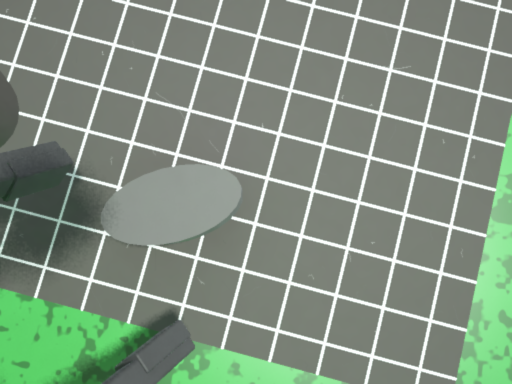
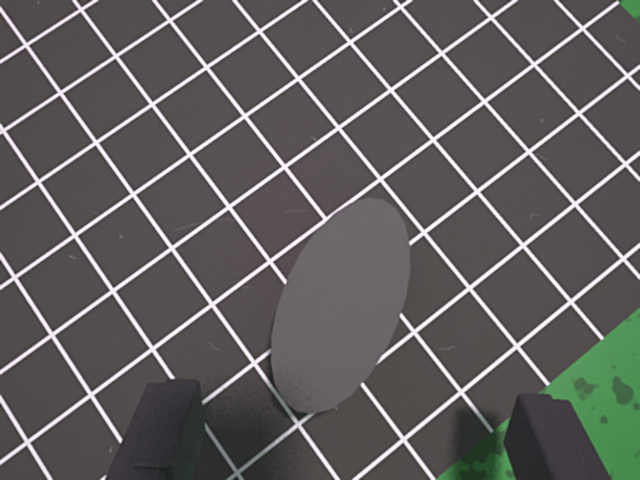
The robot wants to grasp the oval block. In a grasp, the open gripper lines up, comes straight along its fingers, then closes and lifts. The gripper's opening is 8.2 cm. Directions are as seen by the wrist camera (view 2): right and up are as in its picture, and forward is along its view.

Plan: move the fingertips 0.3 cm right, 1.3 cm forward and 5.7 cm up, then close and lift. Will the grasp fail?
Yes.

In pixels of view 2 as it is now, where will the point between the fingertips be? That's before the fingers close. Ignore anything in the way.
(361, 204)

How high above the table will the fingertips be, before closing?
3.5 cm
